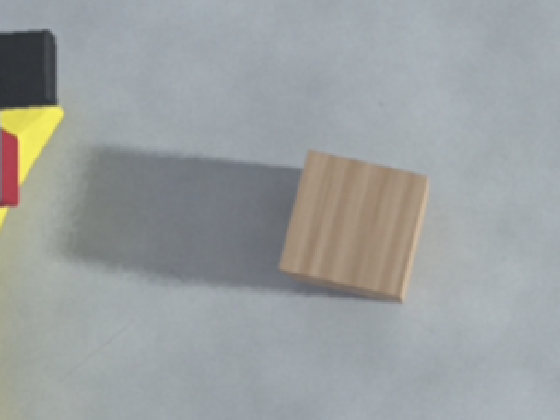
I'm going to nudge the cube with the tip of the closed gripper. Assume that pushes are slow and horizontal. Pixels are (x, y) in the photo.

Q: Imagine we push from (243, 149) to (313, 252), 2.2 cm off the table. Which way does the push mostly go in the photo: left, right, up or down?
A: down

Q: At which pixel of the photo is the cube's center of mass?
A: (357, 229)

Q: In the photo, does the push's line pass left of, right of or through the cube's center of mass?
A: Left of it

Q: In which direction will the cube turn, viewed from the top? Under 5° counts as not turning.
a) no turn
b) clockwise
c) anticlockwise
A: c
